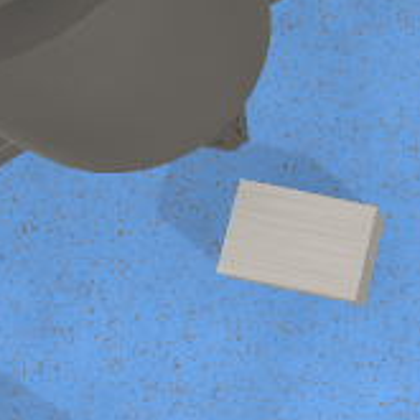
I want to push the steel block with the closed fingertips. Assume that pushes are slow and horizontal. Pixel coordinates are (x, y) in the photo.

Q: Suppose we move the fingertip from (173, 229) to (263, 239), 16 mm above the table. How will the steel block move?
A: It slides along with almost no turn.
